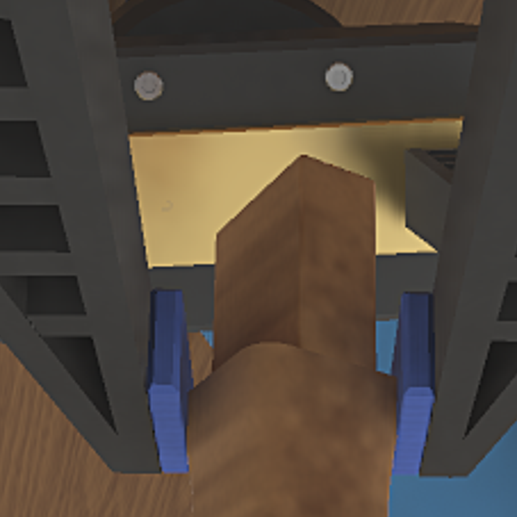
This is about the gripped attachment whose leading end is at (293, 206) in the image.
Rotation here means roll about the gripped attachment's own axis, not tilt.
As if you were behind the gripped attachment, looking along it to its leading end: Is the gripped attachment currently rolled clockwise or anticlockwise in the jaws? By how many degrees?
31 degrees clockwise
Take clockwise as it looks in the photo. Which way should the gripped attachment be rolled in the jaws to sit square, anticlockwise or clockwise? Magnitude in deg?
31 degrees anticlockwise
